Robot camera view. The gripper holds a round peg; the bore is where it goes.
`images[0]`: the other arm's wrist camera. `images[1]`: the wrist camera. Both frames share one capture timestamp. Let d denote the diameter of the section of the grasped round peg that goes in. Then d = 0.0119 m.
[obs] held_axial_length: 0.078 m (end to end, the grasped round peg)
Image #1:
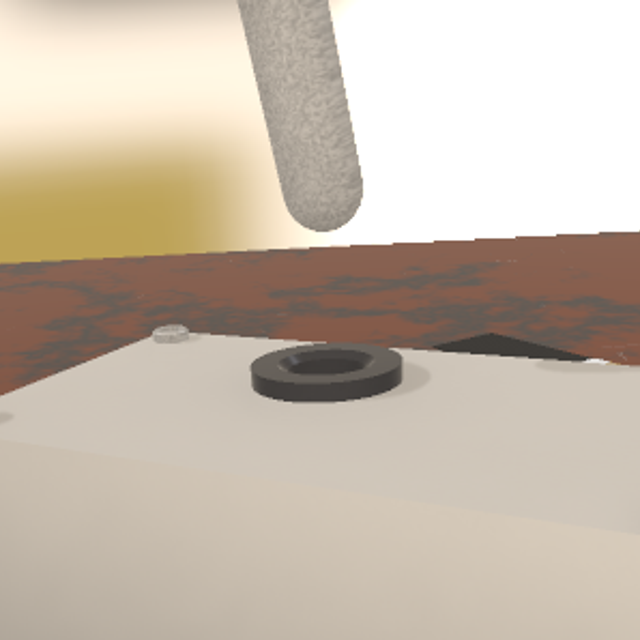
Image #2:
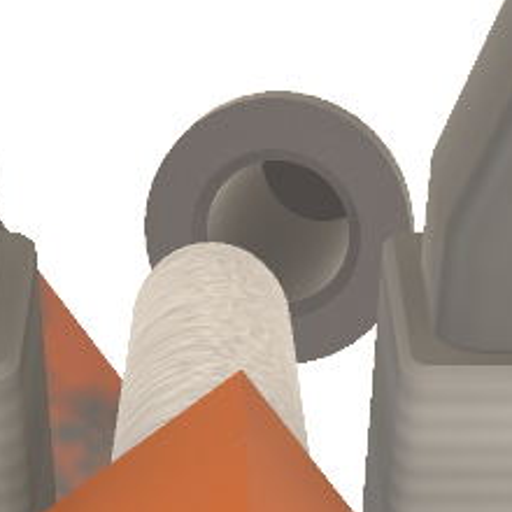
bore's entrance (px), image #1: (326, 361)
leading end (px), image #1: (331, 229)
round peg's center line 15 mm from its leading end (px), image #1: (309, 123)
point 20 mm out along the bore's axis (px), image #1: (320, 229)
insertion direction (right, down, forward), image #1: [0.06, 0.91, 0.42]
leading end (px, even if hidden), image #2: (210, 301)
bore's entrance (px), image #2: (275, 236)
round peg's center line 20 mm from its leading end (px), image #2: (210, 385)
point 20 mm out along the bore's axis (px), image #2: (234, 303)
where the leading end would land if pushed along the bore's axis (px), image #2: (254, 235)
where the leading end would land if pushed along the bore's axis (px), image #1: (337, 359)

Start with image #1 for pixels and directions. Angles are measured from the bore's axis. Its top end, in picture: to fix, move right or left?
right

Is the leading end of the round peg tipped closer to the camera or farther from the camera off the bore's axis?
farther

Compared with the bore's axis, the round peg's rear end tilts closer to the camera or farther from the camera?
closer

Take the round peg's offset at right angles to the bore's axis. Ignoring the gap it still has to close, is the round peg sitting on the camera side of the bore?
No

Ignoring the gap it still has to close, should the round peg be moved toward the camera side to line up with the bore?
Yes

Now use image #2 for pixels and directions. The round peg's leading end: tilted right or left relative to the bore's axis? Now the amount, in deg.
11 degrees left

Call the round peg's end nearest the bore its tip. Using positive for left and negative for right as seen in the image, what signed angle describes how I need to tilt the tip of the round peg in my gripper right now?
-11°
